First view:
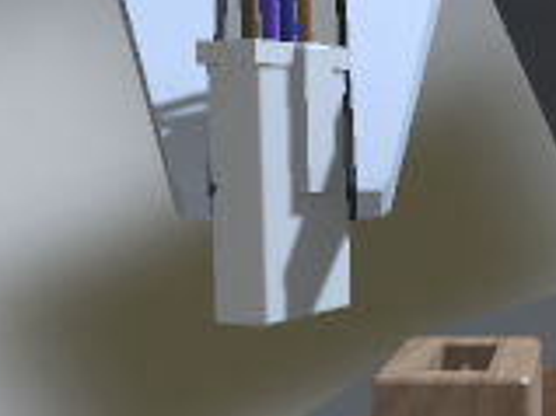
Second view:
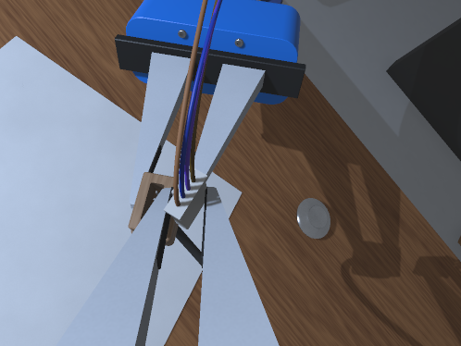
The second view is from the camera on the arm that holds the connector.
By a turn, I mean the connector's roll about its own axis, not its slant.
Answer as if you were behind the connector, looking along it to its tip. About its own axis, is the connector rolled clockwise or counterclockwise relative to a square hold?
clockwise
